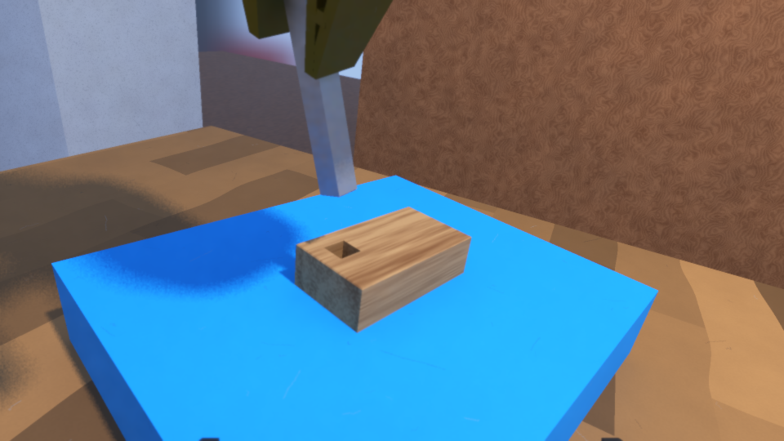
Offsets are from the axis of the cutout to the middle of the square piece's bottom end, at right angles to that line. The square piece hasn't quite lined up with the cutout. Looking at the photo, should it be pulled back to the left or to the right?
It should be pulled back to the right.

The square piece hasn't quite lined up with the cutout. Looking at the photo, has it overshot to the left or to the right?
It has overshot to the left.

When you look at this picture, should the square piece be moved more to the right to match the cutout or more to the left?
right

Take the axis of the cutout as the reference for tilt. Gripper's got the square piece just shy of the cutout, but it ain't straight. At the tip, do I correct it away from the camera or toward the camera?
Away

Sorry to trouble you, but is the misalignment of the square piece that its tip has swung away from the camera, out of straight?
No

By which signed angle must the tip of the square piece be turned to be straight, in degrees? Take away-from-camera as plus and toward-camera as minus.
+6.8°

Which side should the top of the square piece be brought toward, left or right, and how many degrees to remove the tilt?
Right, 13.9°

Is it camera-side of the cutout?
Yes.

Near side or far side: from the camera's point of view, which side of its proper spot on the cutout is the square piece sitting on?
Near side
